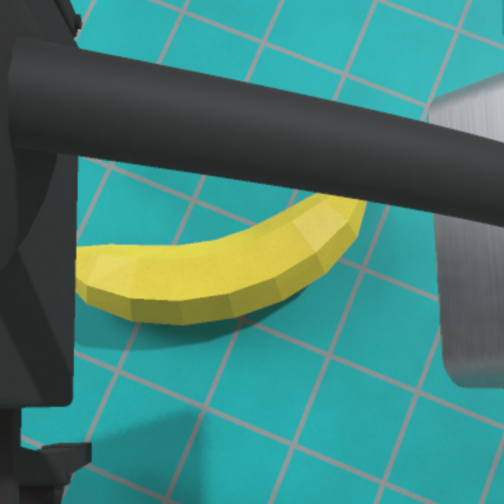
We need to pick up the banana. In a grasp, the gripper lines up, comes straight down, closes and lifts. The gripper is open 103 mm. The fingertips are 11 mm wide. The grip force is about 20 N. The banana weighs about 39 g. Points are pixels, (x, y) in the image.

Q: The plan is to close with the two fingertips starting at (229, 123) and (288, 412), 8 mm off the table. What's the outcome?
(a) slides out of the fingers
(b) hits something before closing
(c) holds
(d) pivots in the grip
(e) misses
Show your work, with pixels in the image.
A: Way in: clear.
The fingers overlap it by 16 mm from their tips.
Width at the pads: 29 mm
Once gripped, the pads press on it about 10° from head-on.
Weight: about 39 g
Center of mass: (221, 265), 14 mm horizontally from the middle of where it's gripped
The pads can hold that.
Answer: c
